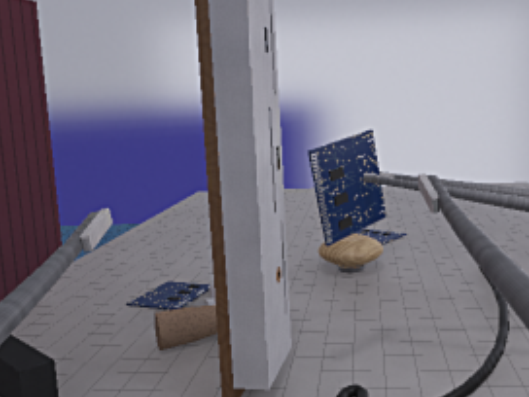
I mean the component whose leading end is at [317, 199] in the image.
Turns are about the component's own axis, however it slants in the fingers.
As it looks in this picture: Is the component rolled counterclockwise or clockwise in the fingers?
Clockwise
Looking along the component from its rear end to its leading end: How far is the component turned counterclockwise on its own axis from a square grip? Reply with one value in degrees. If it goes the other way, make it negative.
+10
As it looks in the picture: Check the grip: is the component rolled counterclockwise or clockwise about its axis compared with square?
Clockwise
